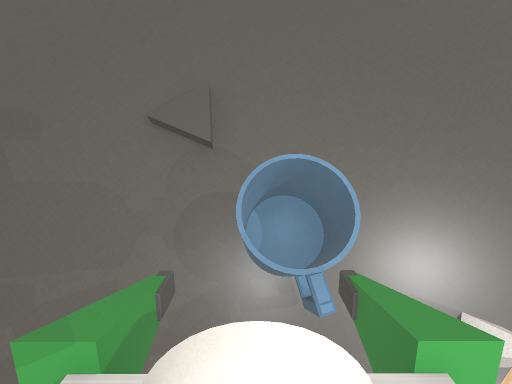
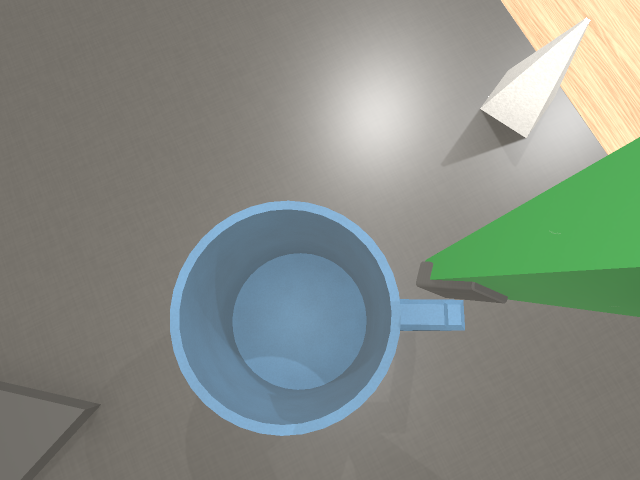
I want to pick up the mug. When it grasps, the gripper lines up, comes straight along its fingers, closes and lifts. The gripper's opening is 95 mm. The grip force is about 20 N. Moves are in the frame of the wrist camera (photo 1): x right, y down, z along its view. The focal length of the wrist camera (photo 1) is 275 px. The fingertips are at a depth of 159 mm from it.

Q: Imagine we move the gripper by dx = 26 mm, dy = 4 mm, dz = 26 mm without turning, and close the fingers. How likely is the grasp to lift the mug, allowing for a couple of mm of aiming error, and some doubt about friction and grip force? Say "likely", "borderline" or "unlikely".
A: borderline

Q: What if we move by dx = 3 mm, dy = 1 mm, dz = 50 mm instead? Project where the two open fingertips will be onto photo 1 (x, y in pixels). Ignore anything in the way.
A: (198, 261) and (322, 261)

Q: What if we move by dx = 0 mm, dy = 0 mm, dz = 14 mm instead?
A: (181, 274) and (332, 274)
